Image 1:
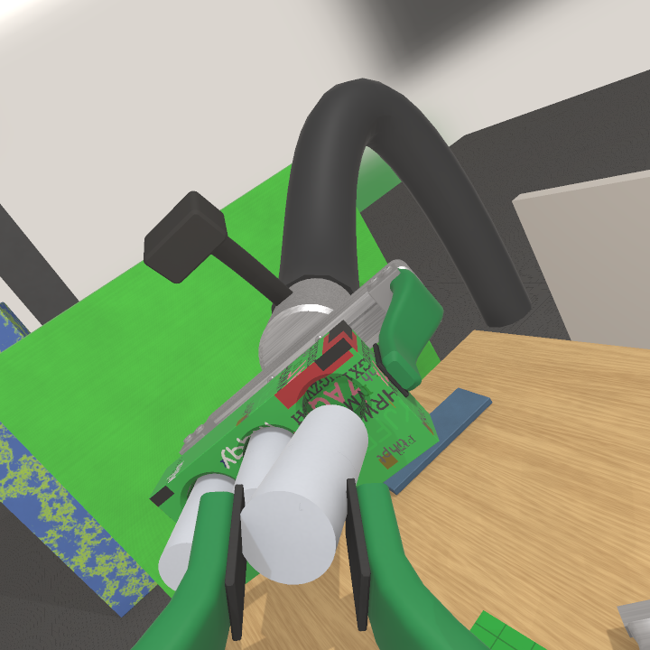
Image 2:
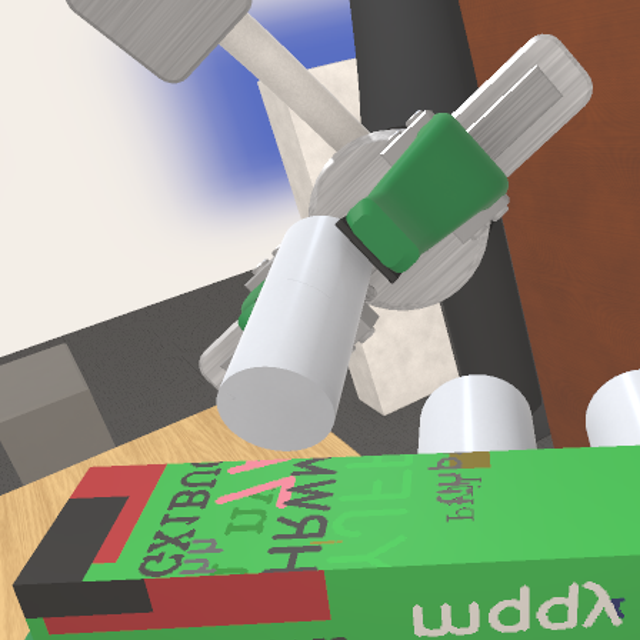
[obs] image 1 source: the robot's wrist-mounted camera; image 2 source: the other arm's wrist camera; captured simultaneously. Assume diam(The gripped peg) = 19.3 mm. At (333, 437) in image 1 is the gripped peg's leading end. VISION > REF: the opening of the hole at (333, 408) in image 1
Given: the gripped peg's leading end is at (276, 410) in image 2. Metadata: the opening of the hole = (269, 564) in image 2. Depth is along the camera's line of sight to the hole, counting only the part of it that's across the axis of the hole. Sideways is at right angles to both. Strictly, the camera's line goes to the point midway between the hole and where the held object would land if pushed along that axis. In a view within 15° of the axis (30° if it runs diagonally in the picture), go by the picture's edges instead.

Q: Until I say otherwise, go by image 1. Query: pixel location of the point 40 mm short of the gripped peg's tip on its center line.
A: (295, 516)
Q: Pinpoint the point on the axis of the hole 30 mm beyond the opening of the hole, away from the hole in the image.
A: (332, 455)
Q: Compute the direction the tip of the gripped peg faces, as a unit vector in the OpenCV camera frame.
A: [0.20, -0.19, 0.96]
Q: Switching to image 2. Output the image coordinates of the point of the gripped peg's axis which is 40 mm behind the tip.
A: (321, 275)
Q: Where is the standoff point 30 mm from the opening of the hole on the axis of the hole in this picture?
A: (305, 437)
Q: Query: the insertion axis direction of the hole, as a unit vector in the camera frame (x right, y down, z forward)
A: [0.07, 0.47, -0.88]
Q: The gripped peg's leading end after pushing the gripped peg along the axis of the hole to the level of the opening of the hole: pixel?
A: (229, 539)
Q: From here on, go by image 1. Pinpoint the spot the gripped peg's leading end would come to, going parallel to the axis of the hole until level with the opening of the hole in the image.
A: (335, 391)
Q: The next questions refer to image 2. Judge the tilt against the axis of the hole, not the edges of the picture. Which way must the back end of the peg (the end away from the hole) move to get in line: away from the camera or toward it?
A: Away from the camera
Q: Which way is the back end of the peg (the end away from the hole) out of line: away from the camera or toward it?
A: Toward it
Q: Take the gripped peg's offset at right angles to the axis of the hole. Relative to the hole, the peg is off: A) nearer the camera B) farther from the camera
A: A
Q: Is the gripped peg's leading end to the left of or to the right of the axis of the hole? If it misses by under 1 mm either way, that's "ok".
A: Left
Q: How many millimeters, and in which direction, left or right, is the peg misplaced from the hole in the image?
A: 6 mm, left
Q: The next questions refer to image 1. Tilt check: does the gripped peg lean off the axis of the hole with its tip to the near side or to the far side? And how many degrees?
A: Far side, 5 degrees
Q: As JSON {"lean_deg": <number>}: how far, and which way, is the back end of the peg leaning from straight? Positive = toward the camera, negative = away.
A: {"lean_deg": 5}
